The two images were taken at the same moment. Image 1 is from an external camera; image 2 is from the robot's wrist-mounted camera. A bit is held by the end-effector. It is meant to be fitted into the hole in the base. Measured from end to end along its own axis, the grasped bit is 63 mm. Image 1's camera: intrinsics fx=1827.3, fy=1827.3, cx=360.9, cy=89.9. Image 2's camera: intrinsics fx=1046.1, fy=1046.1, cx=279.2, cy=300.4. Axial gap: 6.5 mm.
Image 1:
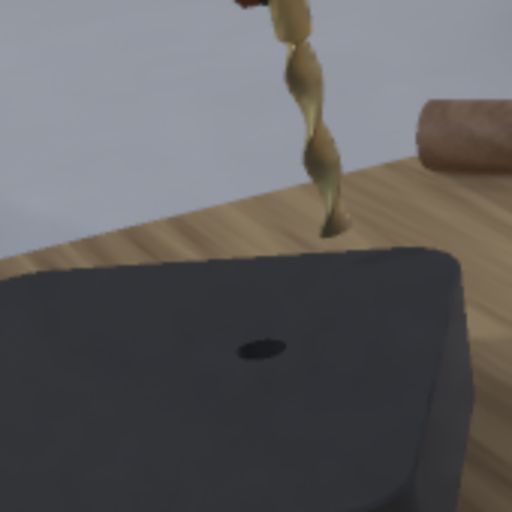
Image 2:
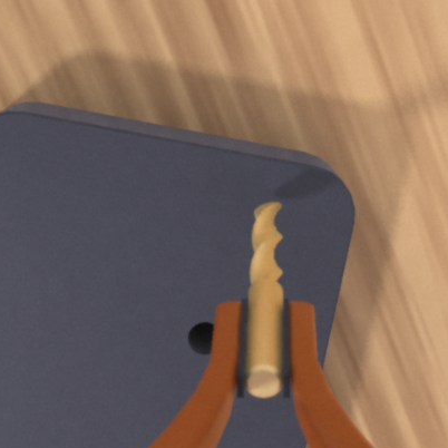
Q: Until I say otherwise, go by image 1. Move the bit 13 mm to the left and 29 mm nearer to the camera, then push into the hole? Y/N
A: No. Swing the bit's tail end 4° to the right and 13° further from the camera, pivoting on its leading end. Then make that move, and push it straight in.
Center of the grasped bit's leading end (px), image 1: (336,231)
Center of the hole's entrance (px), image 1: (261,349)
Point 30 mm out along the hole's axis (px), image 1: (233,149)
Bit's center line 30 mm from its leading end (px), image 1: (301,64)
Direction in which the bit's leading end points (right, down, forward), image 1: [0.17, 0.87, 0.46]
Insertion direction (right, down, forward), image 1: [0.11, 0.96, 0.25]
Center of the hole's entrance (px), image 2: (205,338)
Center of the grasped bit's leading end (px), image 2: (267,209)
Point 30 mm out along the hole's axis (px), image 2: (206,387)
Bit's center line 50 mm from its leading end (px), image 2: (264,337)
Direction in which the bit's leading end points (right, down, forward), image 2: [0.00, -0.48, 0.88]
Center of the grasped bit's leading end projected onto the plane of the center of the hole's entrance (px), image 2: (265,203)
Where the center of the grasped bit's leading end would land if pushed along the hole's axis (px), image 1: (341,269)

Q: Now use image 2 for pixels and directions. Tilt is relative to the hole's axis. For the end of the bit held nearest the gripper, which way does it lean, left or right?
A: left
